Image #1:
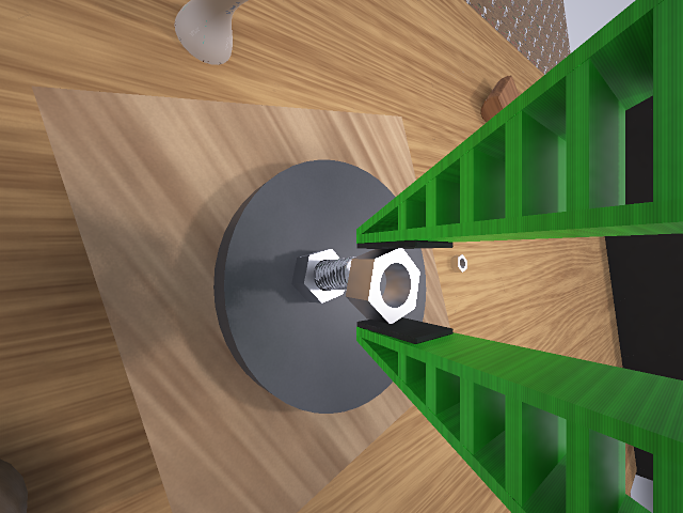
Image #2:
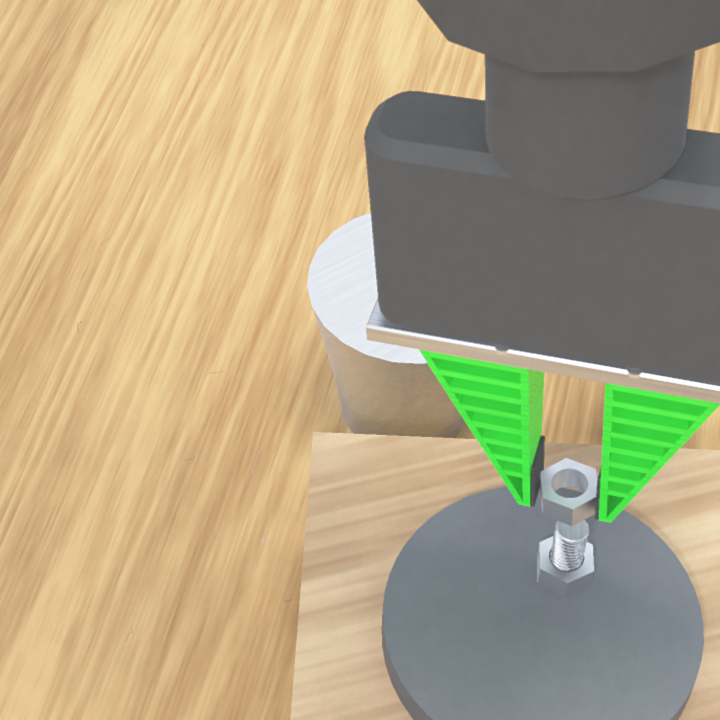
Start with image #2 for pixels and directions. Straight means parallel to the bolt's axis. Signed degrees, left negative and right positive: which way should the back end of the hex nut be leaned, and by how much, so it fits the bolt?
+5°
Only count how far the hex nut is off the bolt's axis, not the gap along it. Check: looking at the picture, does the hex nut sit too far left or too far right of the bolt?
Too far left
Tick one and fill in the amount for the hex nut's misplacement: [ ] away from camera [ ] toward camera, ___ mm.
Away from camera, 3.0 mm
